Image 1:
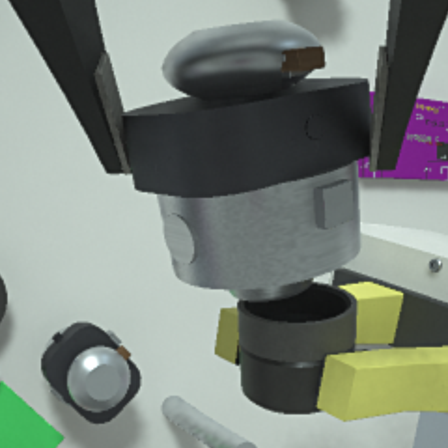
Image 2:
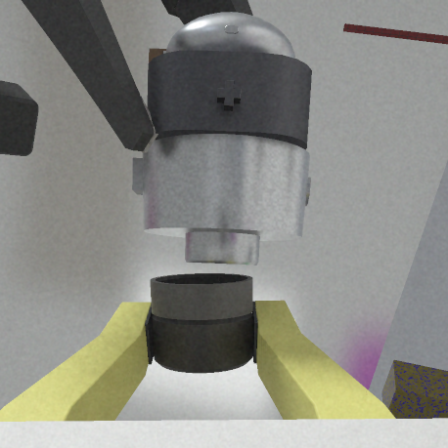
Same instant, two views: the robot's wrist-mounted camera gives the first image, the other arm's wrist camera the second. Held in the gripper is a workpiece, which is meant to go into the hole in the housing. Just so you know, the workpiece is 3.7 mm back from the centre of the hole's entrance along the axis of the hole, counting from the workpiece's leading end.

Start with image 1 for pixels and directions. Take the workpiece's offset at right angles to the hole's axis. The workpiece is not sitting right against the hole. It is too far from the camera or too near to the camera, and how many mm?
Too far from the camera, by 1.9 mm.
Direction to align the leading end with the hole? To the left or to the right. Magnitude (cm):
0.63 cm right
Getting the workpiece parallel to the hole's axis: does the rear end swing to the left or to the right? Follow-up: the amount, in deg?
6.3 degrees right
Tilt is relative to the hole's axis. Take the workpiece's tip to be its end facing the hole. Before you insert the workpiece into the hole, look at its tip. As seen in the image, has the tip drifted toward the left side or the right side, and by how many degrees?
The right side, 6.3 degrees
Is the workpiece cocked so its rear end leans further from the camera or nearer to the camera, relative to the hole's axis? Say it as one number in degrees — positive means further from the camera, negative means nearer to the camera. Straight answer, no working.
-1.4
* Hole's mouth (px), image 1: [297, 301]
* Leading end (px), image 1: [271, 284]
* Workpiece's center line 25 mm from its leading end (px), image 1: [257, 184]
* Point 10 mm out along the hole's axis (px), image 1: [297, 262]
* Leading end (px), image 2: [221, 264]
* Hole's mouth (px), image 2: [201, 278]
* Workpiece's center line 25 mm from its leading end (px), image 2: [225, 173]
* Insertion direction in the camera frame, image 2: [0.02, 0.97, 0.25]
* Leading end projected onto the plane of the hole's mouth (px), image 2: [221, 276]
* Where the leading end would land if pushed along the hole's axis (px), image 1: [271, 298]
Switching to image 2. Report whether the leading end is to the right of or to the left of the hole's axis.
Right
